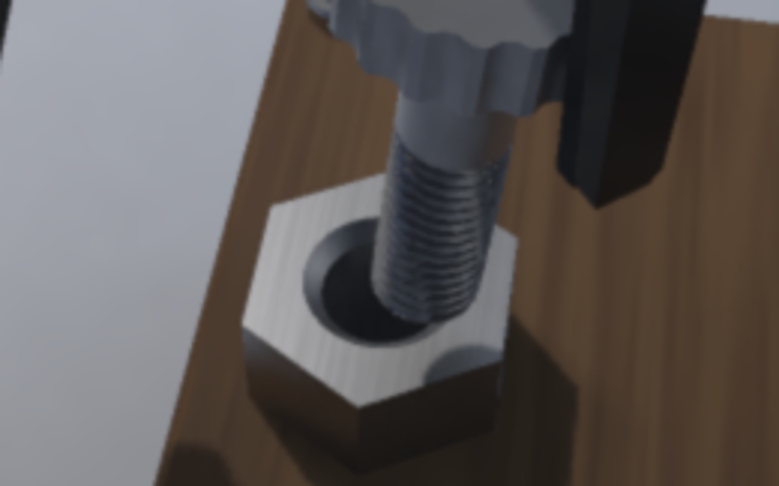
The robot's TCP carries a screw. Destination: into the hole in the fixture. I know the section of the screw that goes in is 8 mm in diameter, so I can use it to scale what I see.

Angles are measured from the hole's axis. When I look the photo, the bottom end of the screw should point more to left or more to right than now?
right
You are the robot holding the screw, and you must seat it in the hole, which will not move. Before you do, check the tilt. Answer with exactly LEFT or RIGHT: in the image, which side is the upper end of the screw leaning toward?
RIGHT
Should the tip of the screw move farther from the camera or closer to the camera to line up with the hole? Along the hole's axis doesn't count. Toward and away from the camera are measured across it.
farther
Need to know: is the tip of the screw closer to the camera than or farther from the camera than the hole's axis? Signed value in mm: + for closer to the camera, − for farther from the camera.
4.3
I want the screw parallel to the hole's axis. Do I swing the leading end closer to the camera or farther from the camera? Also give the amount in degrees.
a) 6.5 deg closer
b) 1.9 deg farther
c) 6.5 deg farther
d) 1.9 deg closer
d
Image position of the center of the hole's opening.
(382, 280)
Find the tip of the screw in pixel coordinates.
(425, 279)
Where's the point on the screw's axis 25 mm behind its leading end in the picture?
(469, 51)
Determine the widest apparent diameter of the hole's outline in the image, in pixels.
124 px
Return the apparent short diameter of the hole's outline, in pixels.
101 px
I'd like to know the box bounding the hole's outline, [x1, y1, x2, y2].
[320, 231, 444, 332]
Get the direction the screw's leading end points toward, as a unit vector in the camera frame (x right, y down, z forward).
[-0.09, 0.67, 0.73]
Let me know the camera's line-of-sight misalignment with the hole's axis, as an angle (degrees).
35.9 deg
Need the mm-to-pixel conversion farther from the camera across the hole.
10.9
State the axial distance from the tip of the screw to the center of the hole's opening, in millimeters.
6.2 mm
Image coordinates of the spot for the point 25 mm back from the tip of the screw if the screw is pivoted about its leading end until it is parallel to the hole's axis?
(435, 39)
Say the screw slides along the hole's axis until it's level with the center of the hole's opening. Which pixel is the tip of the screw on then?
(423, 329)
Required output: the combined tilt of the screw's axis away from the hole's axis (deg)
5.1 deg
